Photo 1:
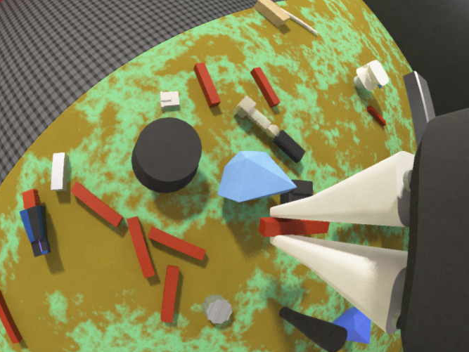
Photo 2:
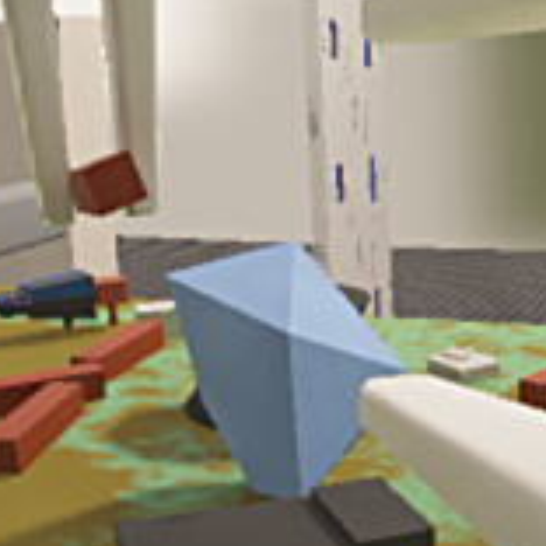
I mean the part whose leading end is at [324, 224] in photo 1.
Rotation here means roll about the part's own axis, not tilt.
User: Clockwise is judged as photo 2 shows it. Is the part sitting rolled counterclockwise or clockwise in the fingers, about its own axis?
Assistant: counterclockwise
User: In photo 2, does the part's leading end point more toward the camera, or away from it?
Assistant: toward
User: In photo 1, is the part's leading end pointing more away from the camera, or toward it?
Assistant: away
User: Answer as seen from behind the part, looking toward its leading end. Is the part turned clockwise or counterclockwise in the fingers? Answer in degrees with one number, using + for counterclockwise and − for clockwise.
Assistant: -17
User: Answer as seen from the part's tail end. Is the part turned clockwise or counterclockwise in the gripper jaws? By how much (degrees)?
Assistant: 17 degrees clockwise
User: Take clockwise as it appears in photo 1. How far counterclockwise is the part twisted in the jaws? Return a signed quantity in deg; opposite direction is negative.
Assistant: -17
